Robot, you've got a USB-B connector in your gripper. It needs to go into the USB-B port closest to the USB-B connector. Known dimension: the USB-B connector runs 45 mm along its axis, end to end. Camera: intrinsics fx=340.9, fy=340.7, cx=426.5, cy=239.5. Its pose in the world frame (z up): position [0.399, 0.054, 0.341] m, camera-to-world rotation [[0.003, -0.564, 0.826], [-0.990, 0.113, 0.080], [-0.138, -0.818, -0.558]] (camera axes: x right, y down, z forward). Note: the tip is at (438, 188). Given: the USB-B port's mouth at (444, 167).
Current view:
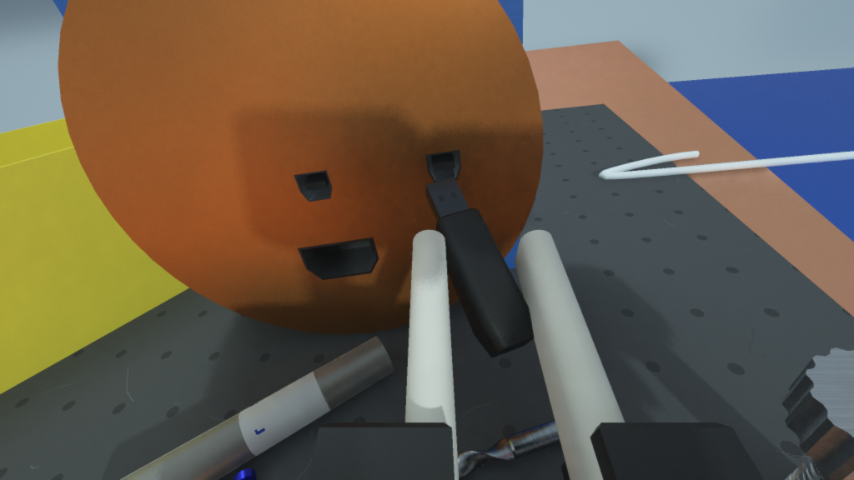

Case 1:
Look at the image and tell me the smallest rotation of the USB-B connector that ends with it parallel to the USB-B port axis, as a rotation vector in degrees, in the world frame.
[-2, 28, -14]

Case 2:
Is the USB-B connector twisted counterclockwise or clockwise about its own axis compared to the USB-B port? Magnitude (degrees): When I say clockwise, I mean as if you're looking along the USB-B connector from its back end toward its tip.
6° clockwise

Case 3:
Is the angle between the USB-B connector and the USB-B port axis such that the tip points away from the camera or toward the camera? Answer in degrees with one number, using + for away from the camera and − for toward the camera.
-30

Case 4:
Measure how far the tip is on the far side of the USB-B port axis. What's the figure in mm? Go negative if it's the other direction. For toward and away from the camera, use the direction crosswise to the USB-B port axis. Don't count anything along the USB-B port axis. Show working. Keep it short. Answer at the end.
Tip at (438, 188), USB-B port at (444, 167)
Gap along the axis ≈ 9.4 mm
Pushed straight in, it lands at (436, 175)
Its miss has a component of 6.0 px away from the camera
Scale that way ≈ 3.19 px/mm
Offset = 6.0 / 3.19 = 1.9 mm
=> 1.9

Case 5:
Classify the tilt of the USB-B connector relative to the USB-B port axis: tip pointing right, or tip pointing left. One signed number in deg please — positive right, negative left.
-11

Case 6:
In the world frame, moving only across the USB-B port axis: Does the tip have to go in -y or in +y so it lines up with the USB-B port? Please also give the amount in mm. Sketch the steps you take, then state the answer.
Move right ≈ 2.8 mm, along [0.05, -1.00, 0.08]
Move away from the camera ≈ -1.9 mm, along [0.00, -0.08, -1.00]
y: 2.8 × -1.0 + -1.9 × -0.08 = -2.6 mm
=> 2.6 mm -y

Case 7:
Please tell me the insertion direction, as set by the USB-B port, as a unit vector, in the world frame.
[1.00, 0.05, 0.00]

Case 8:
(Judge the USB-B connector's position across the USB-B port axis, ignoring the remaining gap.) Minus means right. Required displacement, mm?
-2.8 mm

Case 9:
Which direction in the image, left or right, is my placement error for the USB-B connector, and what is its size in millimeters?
Left, 2.8 mm
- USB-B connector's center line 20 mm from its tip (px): (467, 250)
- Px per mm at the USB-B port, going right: 3.4
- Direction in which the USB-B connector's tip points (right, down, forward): [-0.34, -0.83, 0.45]
